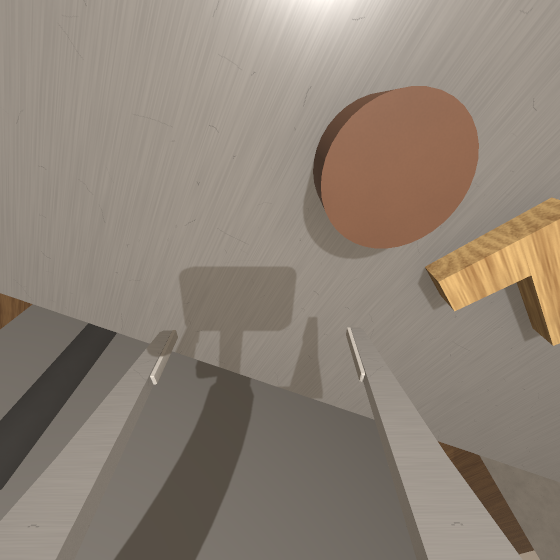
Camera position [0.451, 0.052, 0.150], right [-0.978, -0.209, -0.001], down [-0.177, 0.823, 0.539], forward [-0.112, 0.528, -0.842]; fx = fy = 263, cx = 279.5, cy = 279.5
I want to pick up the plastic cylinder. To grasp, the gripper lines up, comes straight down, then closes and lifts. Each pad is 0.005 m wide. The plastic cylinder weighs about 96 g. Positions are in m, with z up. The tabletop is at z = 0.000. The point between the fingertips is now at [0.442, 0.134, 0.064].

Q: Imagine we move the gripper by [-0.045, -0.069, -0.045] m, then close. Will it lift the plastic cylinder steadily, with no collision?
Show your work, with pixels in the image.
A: Open fingertips: [307, 175] and [467, 171]
Their height above the table: 0.019 m
Way in: clear.
The fingers overlap it by 0.013 m from their tips.
Width at the pads: 0.064 m
Once gripped, the pads press on it head-on.
Weight: about 96 g
Center of mass: [384, 172], 0.001 m horizontally from the middle of where it's gripped
The pads can hold that.
Answer: Yes.
